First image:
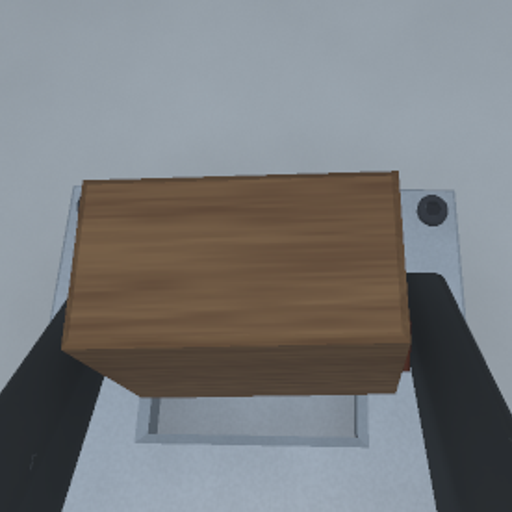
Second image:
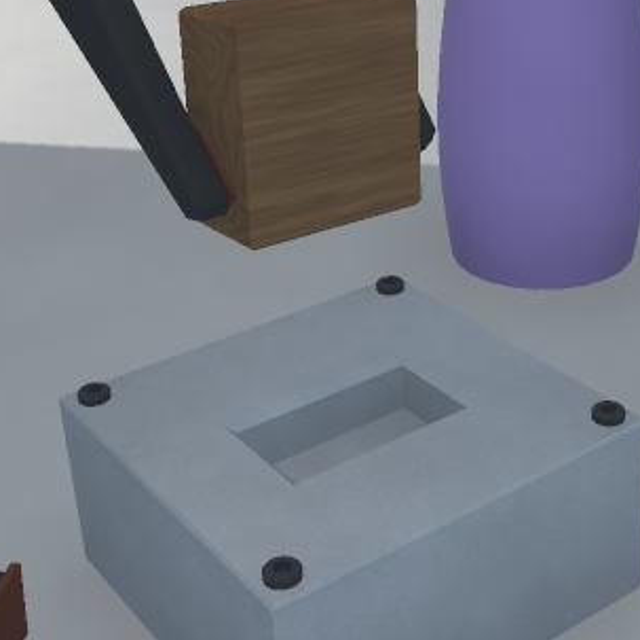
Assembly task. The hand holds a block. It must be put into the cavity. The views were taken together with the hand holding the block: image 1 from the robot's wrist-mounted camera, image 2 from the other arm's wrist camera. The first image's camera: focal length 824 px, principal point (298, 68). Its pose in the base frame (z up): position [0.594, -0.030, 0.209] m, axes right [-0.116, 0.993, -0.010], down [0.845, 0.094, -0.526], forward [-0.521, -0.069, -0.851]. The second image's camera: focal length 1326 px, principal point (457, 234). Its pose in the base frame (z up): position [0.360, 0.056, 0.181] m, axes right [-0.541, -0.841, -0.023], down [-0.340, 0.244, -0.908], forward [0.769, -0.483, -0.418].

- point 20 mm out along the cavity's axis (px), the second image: (347, 322)

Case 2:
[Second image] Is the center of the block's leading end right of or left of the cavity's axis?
left

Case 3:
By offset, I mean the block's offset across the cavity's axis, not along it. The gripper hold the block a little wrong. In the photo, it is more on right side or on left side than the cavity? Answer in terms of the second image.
Left side
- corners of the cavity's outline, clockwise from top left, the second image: (235, 424), (401, 357), (468, 400), (297, 476)
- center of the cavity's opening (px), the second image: (353, 412)
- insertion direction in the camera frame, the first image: [0.01, 0.53, 0.85]
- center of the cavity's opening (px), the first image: (254, 371)

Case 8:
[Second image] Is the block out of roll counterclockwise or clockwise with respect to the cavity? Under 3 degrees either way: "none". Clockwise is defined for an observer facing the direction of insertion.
none
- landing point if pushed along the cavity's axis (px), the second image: (325, 415)

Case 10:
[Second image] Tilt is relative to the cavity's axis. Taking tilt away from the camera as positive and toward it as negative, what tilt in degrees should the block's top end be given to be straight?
-4°

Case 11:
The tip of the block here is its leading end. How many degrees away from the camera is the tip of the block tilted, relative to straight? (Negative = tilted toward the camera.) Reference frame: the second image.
-4°

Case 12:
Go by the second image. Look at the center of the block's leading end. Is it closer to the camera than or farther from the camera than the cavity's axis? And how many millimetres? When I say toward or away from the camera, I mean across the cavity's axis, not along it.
0 mm
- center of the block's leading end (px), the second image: (310, 214)
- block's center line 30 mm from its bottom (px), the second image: (301, 53)
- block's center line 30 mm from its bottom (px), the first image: (245, 276)

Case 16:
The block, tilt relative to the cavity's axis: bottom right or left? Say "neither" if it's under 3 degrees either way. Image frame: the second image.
neither
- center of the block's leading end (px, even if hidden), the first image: (269, 329)
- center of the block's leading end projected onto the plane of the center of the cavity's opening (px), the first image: (277, 386)
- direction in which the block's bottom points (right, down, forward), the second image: [0.01, 0.93, 0.36]
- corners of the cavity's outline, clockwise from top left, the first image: (158, 312), (355, 315), (358, 435), (145, 432)

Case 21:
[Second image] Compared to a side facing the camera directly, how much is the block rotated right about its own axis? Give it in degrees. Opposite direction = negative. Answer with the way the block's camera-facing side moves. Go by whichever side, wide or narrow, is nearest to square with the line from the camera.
+33
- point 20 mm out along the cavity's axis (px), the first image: (248, 347)
